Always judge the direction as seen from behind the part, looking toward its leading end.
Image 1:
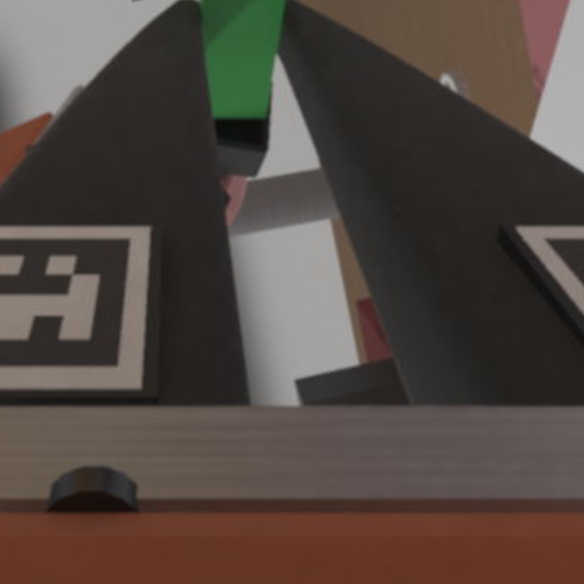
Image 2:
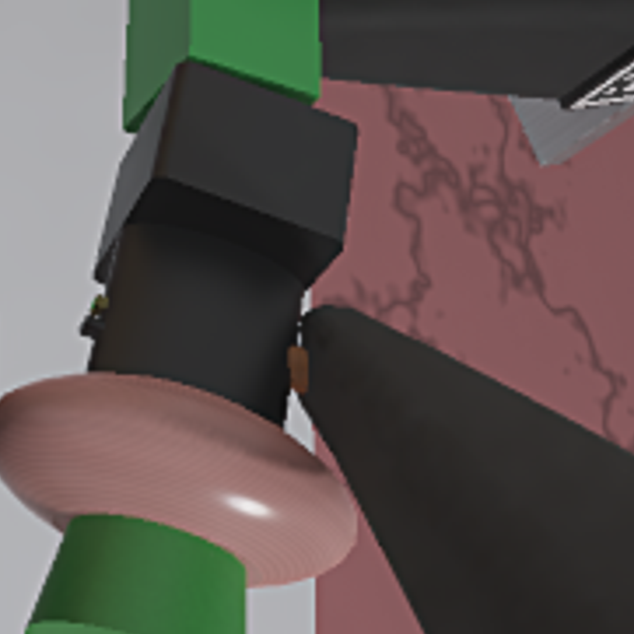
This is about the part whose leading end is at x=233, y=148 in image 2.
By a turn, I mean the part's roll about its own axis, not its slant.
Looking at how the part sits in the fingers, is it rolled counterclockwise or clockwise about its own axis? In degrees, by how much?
clockwise, 15.0°
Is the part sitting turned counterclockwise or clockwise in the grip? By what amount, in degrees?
clockwise, 15.0°
